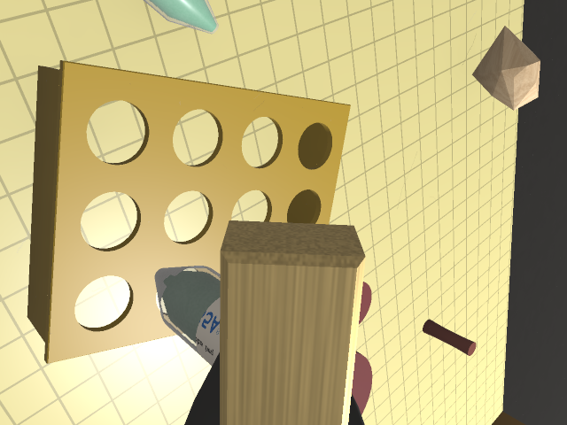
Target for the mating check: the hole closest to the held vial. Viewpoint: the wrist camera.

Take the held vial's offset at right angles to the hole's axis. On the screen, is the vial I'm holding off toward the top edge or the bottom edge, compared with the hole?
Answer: bottom

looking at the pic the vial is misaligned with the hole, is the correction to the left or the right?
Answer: to the right
